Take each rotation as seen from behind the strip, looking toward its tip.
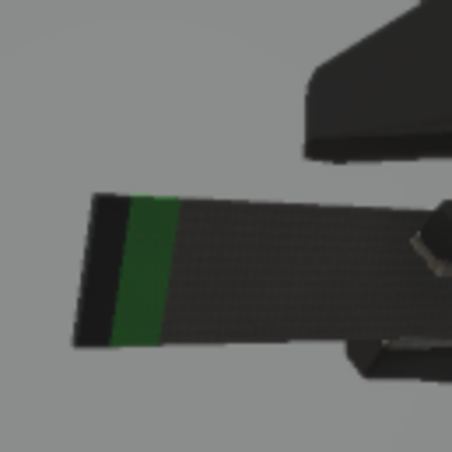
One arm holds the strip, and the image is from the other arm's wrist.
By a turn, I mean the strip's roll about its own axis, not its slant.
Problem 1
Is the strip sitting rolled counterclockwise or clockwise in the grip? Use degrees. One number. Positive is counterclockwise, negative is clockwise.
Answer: -29

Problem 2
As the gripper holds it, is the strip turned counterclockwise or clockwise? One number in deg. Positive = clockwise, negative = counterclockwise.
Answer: 29
